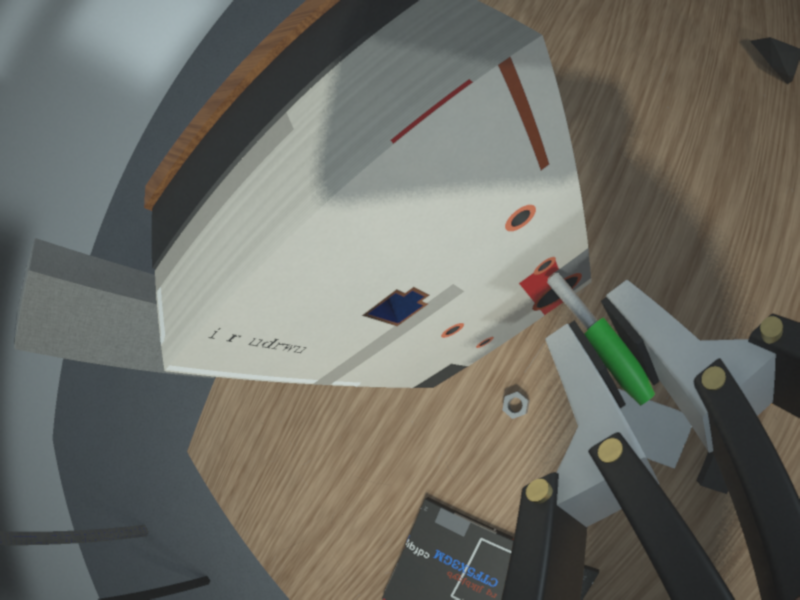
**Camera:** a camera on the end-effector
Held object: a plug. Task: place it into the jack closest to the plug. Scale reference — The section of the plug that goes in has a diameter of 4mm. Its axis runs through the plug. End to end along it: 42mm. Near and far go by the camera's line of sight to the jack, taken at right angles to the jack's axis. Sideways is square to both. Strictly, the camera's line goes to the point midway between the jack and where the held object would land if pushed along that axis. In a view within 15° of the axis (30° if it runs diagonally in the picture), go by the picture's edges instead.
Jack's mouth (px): [544, 265]
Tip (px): [551, 276]
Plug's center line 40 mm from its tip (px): [642, 393]
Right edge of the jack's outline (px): [551, 260]
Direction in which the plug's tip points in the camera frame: [-0.49, -0.74, 0.46]
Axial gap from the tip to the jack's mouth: 3 mm
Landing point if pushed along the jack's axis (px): [546, 268]
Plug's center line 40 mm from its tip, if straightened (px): [631, 401]
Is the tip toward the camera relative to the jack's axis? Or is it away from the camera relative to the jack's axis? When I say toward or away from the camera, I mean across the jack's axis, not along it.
Away
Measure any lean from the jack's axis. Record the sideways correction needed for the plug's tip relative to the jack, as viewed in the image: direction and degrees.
Right, 5°
